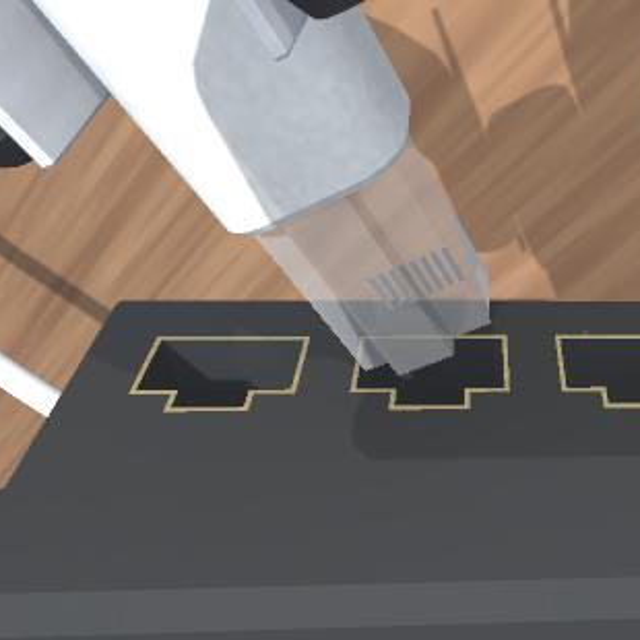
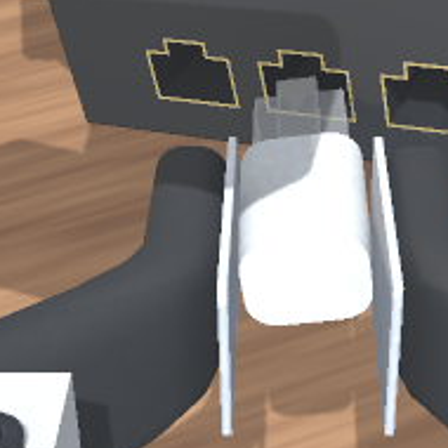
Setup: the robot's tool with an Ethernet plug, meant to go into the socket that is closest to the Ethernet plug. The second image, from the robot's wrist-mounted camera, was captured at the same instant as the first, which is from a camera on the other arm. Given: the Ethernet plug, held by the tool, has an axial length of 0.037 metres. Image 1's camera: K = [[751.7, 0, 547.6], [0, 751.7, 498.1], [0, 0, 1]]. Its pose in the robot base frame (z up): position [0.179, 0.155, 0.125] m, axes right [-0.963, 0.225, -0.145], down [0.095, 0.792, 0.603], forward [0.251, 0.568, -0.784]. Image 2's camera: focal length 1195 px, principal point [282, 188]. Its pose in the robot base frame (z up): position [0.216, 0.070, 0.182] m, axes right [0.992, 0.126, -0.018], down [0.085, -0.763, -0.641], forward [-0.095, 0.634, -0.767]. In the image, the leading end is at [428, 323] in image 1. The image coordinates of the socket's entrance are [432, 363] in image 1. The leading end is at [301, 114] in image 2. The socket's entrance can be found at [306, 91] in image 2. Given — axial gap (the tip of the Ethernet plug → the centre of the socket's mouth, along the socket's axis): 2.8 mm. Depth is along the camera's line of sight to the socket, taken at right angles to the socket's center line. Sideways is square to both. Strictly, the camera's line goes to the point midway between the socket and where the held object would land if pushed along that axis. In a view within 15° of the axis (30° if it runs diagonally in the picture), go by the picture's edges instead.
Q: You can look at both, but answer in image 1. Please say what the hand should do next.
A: Tilt the Ethernet plug's tail end 25.5° right and 3.3° farther from the camera, pivoting on its leading end. Move the Ethernet plug 2 mm closer to the camera. Then slide it straight in.
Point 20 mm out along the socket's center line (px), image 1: [412, 117]
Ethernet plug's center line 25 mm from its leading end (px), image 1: [222, 23]
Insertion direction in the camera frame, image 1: [-0.04, 0.69, 0.72]
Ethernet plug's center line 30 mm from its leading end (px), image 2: [305, 246]
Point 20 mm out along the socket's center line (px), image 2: [241, 183]
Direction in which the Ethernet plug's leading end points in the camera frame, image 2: [0.00, -0.53, 0.84]
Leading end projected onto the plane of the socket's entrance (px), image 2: [310, 103]
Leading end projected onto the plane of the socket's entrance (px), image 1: [430, 350]
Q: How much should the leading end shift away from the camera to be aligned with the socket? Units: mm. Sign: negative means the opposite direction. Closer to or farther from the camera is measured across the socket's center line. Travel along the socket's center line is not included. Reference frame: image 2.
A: -1
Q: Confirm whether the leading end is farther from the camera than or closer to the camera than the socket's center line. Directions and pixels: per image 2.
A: Farther
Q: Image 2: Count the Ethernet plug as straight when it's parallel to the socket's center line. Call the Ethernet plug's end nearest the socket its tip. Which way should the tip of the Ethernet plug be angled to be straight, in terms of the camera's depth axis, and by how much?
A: Toward the camera, 19.9°
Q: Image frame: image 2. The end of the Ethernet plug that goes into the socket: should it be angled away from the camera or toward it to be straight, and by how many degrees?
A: Toward the camera, 19.9°
